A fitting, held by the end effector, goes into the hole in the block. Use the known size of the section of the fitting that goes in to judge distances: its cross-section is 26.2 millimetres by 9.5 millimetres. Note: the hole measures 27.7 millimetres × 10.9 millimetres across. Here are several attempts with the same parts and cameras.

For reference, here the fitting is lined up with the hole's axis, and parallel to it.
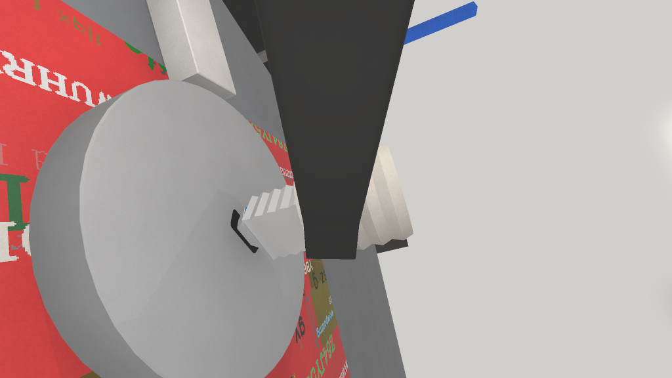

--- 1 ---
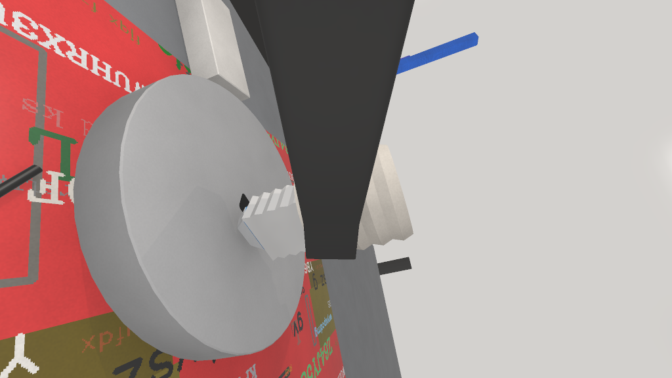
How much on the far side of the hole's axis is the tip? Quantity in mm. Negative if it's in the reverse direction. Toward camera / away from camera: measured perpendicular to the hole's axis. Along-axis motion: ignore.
-11.5

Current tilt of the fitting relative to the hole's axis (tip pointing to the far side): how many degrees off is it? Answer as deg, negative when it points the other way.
0

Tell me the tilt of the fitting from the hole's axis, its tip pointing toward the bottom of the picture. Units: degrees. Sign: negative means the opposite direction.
1

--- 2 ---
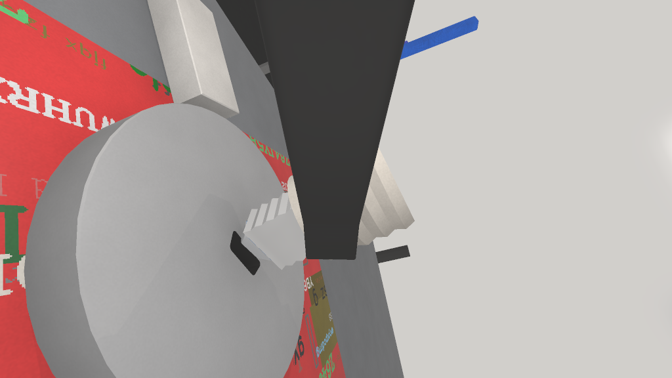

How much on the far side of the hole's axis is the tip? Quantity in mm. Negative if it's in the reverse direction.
2.7

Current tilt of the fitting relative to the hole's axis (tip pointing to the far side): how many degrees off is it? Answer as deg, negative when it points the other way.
3

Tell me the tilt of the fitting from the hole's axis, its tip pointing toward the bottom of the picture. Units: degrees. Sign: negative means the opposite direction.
9

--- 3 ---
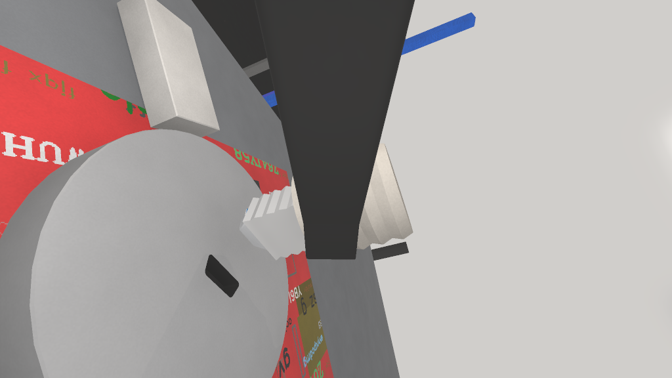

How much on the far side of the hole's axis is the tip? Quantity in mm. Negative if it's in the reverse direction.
4.9

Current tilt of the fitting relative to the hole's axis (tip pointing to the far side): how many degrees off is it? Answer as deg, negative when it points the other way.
3

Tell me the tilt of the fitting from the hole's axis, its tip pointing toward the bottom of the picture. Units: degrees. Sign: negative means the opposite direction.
1

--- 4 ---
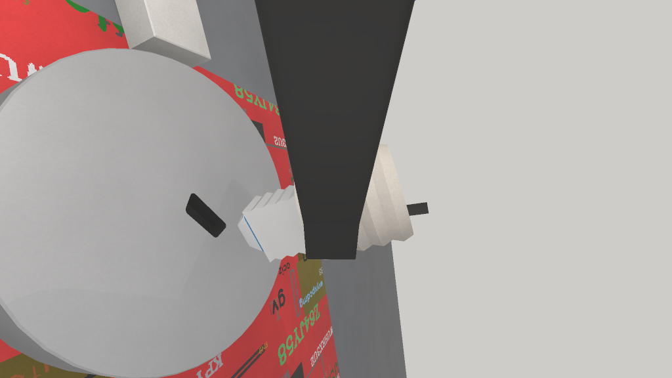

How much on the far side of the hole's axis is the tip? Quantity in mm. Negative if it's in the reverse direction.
10.3

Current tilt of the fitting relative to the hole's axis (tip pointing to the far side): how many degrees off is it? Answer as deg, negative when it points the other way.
-7

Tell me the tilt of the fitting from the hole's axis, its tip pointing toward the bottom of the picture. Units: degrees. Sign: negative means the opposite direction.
7

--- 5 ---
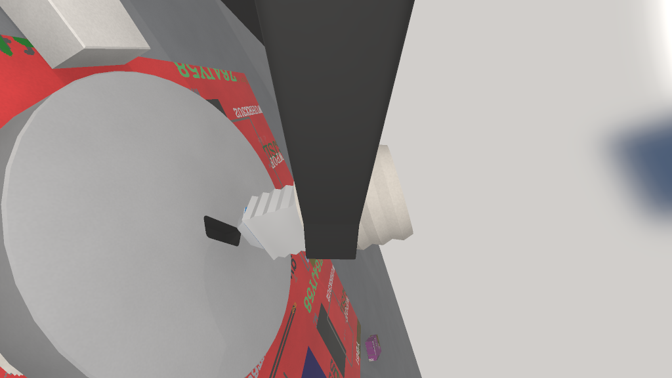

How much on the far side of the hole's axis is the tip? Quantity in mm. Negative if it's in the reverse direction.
5.4

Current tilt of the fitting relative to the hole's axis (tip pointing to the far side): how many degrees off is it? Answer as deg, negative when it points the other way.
-1

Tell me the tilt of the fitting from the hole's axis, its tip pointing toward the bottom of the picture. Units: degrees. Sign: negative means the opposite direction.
-2

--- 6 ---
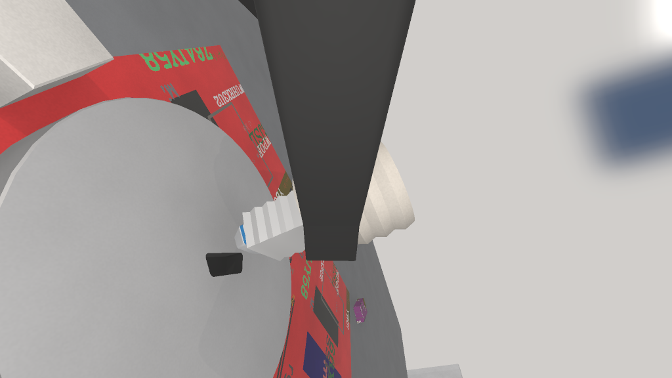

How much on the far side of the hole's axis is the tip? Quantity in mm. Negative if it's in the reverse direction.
5.3

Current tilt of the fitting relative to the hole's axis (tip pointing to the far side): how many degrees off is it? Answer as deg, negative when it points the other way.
-4

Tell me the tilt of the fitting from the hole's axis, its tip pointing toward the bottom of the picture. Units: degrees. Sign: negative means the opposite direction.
7

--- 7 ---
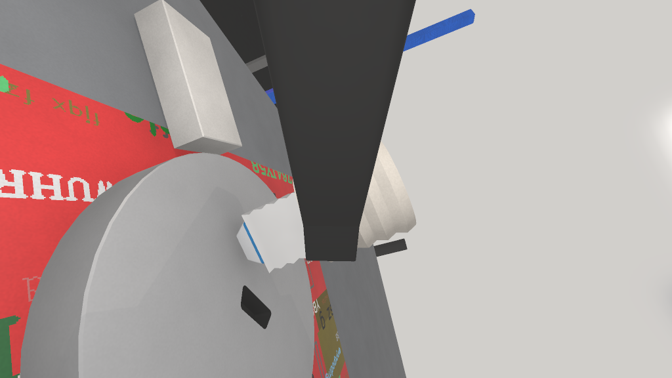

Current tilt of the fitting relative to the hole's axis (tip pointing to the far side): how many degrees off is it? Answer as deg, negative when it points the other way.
-3

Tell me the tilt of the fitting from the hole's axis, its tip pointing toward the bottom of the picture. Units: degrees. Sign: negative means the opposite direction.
7
